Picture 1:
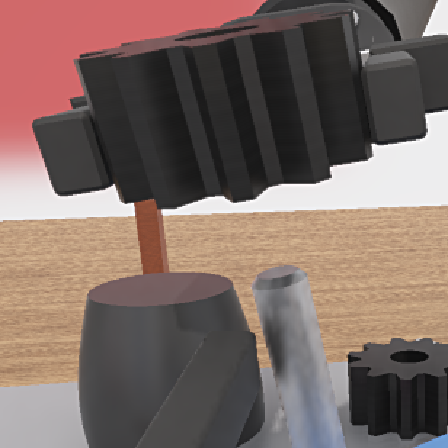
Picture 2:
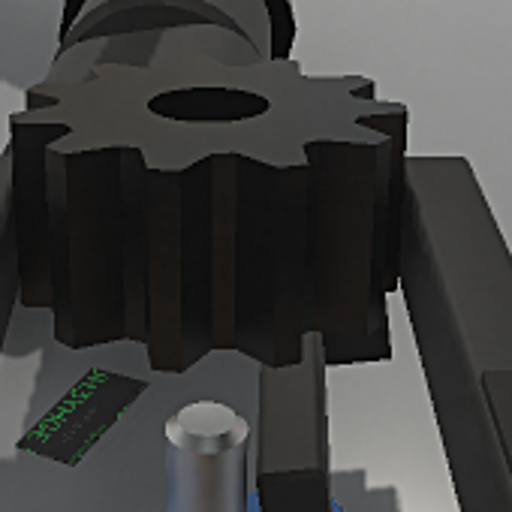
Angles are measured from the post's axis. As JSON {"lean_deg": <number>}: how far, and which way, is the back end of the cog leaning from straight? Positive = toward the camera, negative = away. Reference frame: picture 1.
{"lean_deg": 4}
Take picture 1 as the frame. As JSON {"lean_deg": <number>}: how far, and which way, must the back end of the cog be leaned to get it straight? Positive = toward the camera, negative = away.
{"lean_deg": -4}
